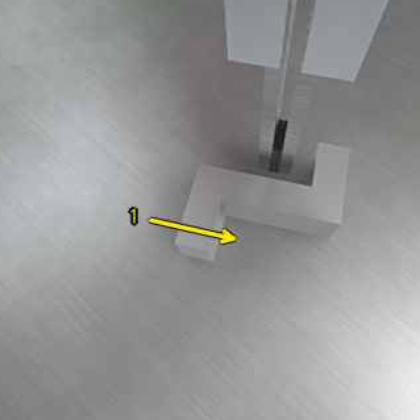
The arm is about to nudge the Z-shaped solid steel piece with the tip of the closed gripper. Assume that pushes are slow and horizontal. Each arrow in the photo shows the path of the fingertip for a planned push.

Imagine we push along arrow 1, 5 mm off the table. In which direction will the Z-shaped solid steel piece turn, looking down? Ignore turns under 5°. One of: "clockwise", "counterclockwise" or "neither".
counterclockwise
